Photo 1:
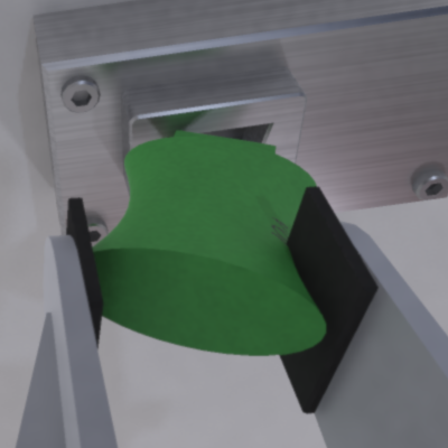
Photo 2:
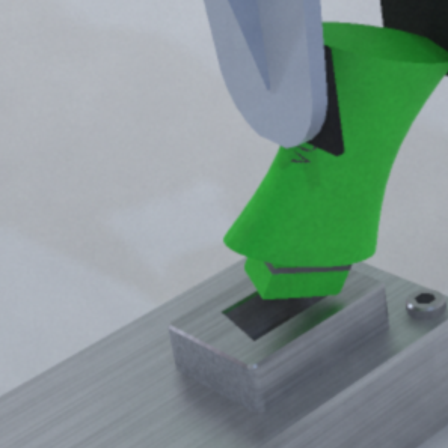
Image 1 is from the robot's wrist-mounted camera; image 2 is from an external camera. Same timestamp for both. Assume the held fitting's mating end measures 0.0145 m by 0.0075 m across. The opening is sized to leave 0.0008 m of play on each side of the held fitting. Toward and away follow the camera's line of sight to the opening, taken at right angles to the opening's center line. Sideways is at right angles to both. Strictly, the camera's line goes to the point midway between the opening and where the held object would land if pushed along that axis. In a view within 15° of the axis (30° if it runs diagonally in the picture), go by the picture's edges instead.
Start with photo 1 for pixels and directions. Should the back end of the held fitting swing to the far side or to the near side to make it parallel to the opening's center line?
far side

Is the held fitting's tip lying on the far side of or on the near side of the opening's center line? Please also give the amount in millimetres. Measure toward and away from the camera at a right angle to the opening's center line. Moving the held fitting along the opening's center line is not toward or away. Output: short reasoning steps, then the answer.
Photo 1: tip at [221, 159], opening at [215, 155]
Photo 2: tip at [286, 283], opening at [276, 302]
Let g be the gap along the axis, d the offset away from photo 1's camera, and s the offset to the right in photo 1
s ≈ 0.6 mm
In photo 1 it looks 0.9 mm out along the axis: 0.68 g + 0.73 d = 0.9
In photo 2 it looks 1.9 mm across the axis (right is positive): -0.85 d - 0.52 s = 1.9
Solving: g = 4.1 mm, d = -2.6 mm
So: 2.6 mm to the near side

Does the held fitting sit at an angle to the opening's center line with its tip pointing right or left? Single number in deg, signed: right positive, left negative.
14

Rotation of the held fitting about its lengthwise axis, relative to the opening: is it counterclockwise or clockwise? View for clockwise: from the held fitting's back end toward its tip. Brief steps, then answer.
Across its tip, its midline runs from [176, 151] to [267, 166]
Matched to the opening, that would run from [176, 156] to [268, 161]
So it's rolled about 7° clockwise
So: clockwise
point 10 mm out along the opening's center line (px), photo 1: [234, 197]
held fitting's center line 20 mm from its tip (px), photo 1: [207, 220]
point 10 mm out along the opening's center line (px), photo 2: [266, 243]
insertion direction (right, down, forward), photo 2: [0.13, 0.91, 0.39]
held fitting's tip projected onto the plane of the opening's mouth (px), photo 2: [290, 307]
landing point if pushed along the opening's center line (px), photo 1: [214, 142]
